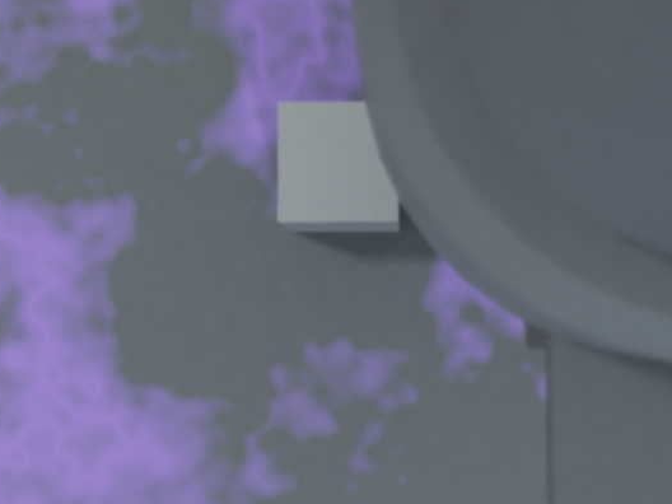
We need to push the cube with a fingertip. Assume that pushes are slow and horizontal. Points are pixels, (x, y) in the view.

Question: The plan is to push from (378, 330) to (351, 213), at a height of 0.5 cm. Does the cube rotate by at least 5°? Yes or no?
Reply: No
